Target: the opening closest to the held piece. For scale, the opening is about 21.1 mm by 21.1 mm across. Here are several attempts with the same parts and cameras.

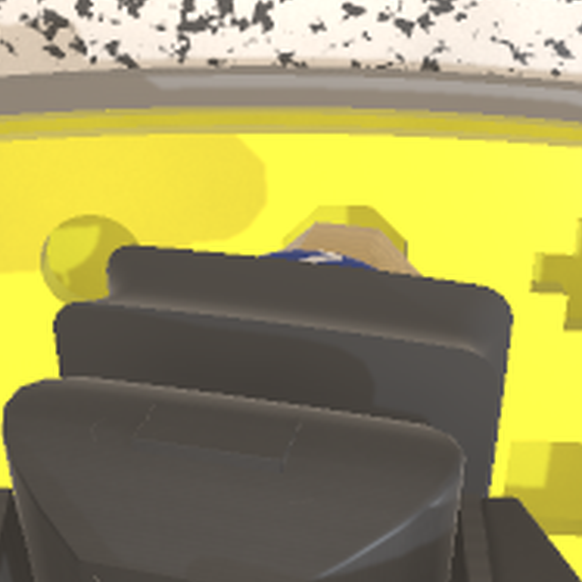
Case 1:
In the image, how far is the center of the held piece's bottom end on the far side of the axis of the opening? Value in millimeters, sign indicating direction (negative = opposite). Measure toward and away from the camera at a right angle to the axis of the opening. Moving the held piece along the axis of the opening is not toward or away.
-9.0
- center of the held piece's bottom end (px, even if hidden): [354, 276]
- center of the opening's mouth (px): [344, 264]

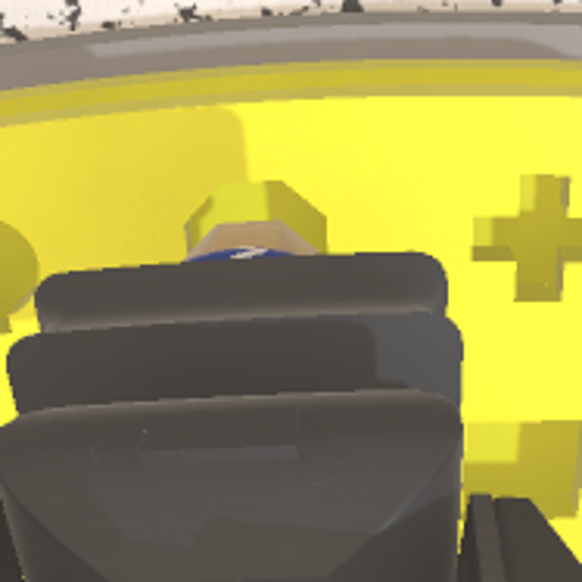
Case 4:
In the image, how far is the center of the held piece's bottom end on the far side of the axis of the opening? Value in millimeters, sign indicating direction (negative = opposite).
-0.2
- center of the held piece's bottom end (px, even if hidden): [255, 272]
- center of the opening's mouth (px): [256, 246]
